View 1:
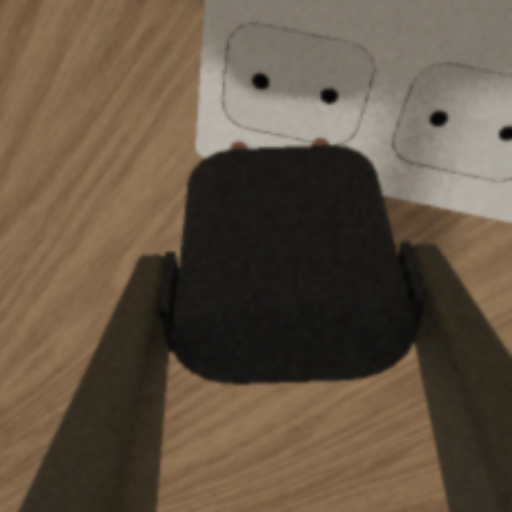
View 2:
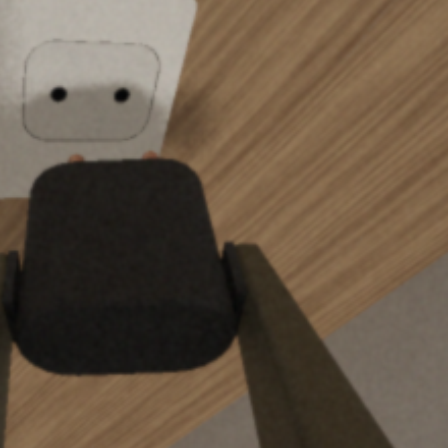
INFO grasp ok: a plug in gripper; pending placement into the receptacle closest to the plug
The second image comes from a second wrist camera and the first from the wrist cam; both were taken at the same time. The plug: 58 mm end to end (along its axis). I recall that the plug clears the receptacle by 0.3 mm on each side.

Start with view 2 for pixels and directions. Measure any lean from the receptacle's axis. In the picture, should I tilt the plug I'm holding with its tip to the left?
Yes
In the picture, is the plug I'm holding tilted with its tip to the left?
No
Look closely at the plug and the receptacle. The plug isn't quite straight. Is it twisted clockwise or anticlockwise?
anticlockwise
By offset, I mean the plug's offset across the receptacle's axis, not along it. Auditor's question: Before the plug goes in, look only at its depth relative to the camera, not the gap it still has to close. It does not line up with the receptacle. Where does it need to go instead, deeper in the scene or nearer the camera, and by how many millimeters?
Nearer the camera, 1 mm
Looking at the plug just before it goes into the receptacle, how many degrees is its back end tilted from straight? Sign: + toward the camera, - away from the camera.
+4°
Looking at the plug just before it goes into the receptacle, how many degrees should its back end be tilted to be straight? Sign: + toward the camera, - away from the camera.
-4°
